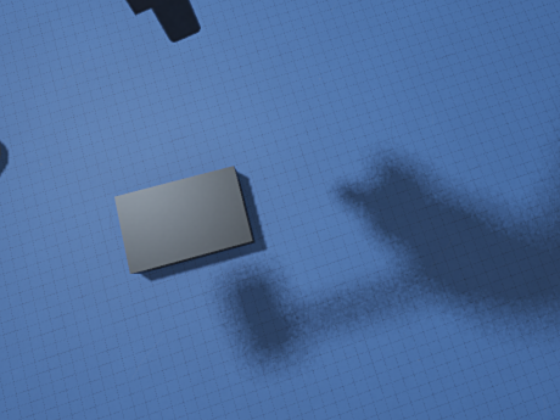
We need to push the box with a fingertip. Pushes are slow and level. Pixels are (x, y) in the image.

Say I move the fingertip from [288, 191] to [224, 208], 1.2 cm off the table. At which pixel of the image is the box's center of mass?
[186, 220]

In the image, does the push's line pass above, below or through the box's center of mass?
Through it

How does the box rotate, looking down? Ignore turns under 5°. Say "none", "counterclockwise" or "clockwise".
none
